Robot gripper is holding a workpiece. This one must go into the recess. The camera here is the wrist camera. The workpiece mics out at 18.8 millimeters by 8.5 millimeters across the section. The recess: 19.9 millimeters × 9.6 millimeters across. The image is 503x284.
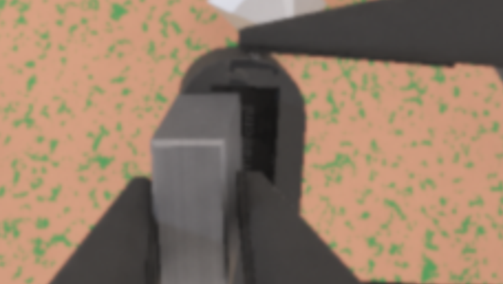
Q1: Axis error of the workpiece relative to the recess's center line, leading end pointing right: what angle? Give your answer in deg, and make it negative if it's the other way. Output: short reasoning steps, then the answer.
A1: Leading end at (211, 159)
20 mm back along its center line: (196, 202)
If it were straight, that would be at (215, 194)
The difference has a component of 18.6 px left
At about 8.32 px/mm, that's 18.6 / 8.32 = 2.2 mm
Its rear end leans asin(2.2 / 20) = 6° that way, so its leading end points right
So: 6
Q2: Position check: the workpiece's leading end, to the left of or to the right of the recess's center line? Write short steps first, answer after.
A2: Leading end at (211, 159), recess at (242, 156)
Gap along the axis ≈ 1.0 mm
Pushed straight in, it lands at (211, 158)
Its miss has a component of 30.8 px left
Scale that way ≈ 7.15 px/mm
Offset = 30.8 / 7.15 = 4.3 mm
So: left
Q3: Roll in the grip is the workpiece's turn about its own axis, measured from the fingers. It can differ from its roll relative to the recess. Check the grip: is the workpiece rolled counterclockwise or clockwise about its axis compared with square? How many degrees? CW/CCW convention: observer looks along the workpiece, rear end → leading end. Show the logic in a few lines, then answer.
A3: Across its leading end, its midline runs from (184, 159) to (238, 159)
Square in the fingers, that would run from (184, 159) to (238, 159)
So it's rolled about 0°
So: 0°
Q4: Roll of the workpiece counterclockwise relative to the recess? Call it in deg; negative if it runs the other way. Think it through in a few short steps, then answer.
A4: Across its leading end, its midline runs from (184, 159) to (238, 159)
Matched to the recess, that would run from (184, 157) to (238, 161)
So it's rolled about 5° counterclockwise
So: 5
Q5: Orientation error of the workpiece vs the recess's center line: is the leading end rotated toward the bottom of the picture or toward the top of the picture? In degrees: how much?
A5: 3° up
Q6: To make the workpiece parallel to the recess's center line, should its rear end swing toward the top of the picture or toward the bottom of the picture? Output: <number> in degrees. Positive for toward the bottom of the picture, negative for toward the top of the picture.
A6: -3
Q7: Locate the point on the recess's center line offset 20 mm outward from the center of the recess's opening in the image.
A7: (250, 189)
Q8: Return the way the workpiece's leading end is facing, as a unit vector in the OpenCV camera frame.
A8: [0.14, -0.32, 0.94]
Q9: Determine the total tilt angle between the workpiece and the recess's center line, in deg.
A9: 7
